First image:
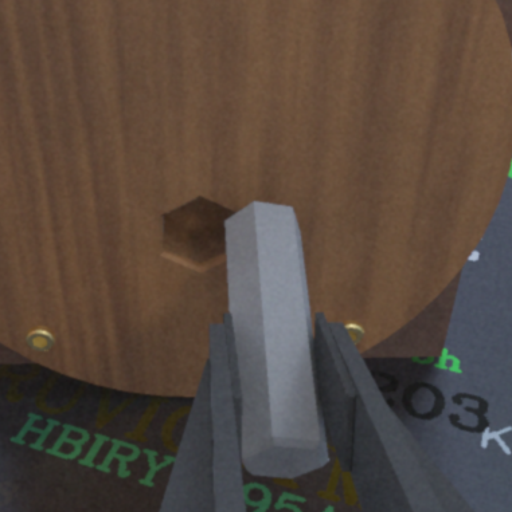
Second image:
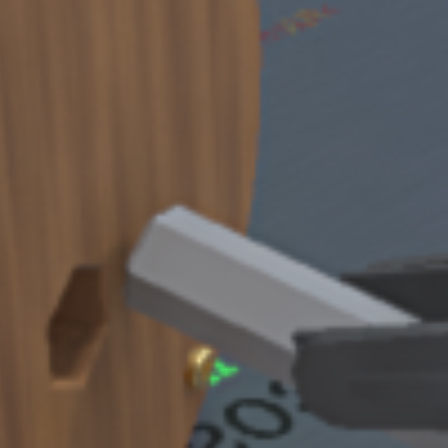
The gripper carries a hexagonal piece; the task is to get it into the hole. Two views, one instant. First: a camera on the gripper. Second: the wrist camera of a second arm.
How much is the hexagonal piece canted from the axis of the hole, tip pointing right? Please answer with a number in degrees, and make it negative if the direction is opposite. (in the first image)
2

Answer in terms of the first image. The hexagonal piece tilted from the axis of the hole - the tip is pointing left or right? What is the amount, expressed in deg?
right, 2°

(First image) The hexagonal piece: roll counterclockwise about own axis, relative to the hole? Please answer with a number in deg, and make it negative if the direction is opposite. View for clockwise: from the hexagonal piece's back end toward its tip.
16

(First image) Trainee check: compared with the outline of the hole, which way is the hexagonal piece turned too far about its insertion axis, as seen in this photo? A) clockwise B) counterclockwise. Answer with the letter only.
B

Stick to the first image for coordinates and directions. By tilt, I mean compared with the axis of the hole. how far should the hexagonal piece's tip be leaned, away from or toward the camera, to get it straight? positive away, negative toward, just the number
+15°

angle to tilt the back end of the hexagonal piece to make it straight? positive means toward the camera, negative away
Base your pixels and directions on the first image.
+15°

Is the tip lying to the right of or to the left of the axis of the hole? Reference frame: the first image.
right

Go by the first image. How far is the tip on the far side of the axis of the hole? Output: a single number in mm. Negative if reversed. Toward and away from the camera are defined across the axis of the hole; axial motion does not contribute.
-4

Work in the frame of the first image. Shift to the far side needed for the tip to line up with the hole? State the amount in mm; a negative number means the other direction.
4
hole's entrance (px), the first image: (200, 235)
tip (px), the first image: (262, 222)
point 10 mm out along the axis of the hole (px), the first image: (201, 264)
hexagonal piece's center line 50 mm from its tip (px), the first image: (283, 462)
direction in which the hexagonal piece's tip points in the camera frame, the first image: [0.01, -0.78, 0.62]
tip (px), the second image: (145, 252)
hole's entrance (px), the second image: (79, 325)
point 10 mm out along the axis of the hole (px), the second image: (146, 341)
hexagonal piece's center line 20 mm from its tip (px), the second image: (276, 315)
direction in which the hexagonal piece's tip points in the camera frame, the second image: [-0.86, -0.40, 0.31]
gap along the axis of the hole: 4 mm
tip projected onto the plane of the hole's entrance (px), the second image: (119, 246)
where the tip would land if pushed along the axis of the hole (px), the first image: (260, 211)

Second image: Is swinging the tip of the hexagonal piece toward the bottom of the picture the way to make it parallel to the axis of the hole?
yes

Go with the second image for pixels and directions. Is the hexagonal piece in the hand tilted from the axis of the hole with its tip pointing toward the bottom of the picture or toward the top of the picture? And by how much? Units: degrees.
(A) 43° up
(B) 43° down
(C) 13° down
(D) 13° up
D

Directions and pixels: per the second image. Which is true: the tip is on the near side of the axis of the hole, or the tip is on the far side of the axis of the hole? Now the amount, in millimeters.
far side, 7 mm

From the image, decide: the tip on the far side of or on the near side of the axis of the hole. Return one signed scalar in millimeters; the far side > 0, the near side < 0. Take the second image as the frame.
7
